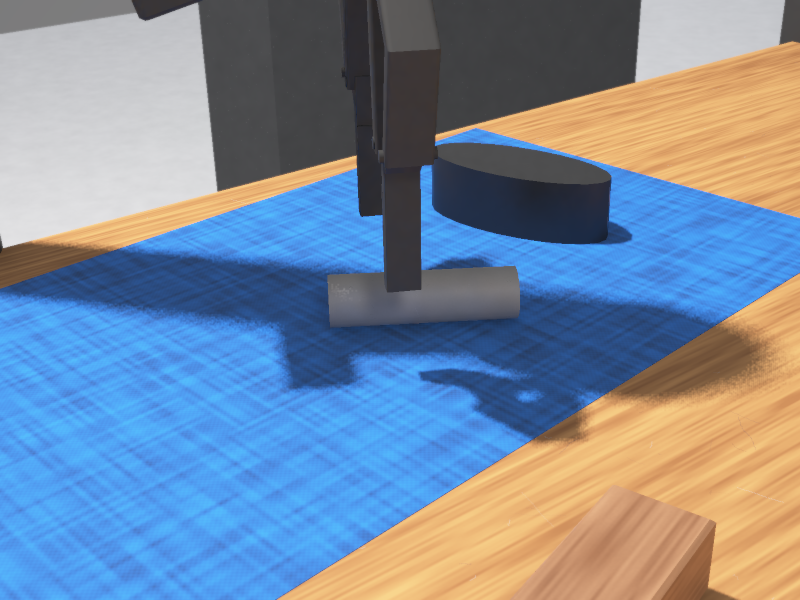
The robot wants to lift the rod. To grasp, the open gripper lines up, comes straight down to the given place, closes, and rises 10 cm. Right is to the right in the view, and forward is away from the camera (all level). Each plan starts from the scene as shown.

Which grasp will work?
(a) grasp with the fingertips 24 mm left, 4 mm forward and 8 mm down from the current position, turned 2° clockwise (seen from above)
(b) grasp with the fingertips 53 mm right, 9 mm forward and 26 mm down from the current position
(b)
